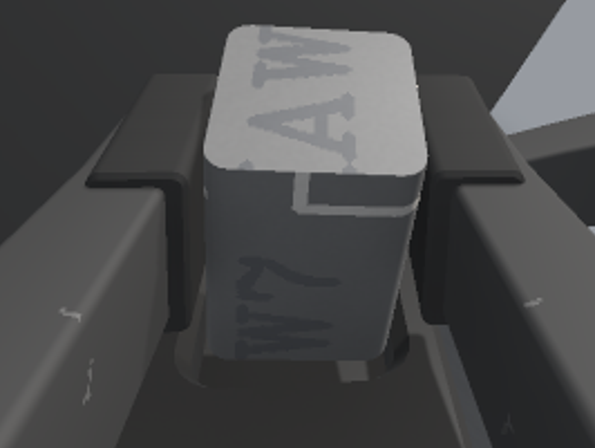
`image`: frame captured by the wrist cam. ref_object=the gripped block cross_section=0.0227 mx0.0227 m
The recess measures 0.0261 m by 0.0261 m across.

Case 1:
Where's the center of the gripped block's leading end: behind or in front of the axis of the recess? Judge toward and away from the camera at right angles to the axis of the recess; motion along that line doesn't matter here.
In front

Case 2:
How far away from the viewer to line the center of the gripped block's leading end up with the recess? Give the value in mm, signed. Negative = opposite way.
1.8

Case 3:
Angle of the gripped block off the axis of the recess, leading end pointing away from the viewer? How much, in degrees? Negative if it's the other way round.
21.5

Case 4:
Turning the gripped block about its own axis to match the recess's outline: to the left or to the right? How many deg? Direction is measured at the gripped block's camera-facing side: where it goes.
1.5° right

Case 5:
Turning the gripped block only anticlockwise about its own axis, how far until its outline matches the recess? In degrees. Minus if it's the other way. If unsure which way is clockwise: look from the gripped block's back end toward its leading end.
1.5

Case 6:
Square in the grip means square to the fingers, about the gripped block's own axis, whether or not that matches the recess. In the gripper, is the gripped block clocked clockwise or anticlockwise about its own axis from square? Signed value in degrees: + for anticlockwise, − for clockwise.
-0.5

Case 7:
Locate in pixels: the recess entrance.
[294, 297]

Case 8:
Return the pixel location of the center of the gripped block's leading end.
[301, 274]

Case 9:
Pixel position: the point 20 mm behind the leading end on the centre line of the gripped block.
[310, 175]

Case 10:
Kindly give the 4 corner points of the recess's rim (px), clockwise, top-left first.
[213, 244], [376, 239], [399, 365], [184, 376]

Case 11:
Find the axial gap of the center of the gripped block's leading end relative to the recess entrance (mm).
5.0

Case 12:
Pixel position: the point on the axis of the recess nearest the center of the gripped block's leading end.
[295, 265]

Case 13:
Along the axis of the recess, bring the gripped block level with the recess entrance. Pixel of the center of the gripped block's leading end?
[300, 306]
